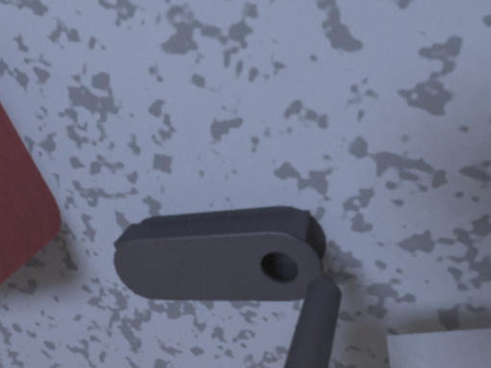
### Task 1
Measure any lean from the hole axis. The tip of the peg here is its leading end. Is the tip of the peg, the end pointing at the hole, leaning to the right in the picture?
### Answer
Yes
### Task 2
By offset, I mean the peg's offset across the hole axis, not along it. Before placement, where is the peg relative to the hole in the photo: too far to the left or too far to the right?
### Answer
It's too far to the right.
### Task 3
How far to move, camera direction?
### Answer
3 mm away from the camera.
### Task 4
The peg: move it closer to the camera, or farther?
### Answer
Farther
